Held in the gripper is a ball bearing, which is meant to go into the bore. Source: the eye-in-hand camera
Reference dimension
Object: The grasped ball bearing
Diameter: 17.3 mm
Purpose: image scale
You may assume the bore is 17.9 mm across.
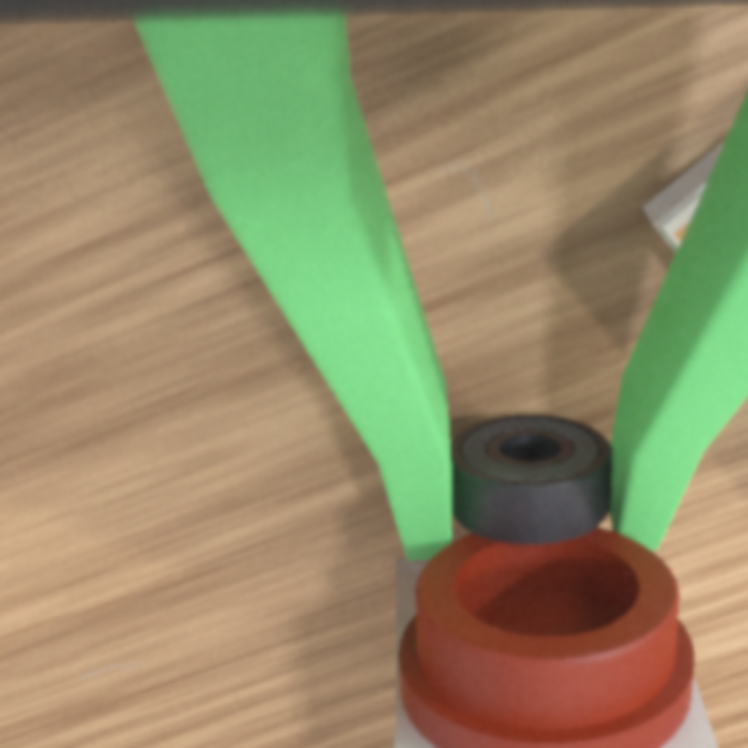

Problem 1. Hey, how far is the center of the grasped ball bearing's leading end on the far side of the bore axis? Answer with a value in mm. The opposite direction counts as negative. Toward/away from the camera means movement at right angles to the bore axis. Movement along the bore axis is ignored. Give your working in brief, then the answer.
Leading end at (529,503), bore at (546,583)
Gap along the axis ≈ 0.2 mm
Pushed straight in, it lands at (529,504)
Its miss has a component of 79.1 px further from the camera
Scale that way ≈ 5.03 px/mm
Offset = 79.1 / 5.03 = 15.7 mm
Answer: +15.7
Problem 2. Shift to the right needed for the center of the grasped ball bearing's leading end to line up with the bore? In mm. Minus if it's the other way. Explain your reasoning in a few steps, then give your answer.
Leading end at (529,503), bore at (546,583)
Gap along the axis ≈ 0.2 mm
Pushed straight in, it lands at (529,504)
Its miss has a component of 17.8 px to the left
Scale that way ≈ 9.82 px/mm
Offset = 17.8 / 9.82 = 1.8 mm
Answer: +1.8
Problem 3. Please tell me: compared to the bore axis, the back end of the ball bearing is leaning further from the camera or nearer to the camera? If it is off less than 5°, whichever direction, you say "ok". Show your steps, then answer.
If it were straight, the ball bearing would be seen about 61° from end-on
It's seen about 61° from end-on
Its back end leans 61 - 61 = 0°
Answer: ok
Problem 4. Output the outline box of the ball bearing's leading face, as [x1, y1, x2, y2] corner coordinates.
[449, 466, 610, 544]
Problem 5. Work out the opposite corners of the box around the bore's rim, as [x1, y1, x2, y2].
[454, 536, 639, 637]
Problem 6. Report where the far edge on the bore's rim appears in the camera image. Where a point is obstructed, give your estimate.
(546,536)
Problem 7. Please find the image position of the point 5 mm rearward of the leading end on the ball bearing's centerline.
(529,461)
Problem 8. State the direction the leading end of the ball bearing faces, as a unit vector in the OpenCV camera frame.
[0.02, 0.85, 0.53]
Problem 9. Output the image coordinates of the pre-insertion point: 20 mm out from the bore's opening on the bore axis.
(549,393)
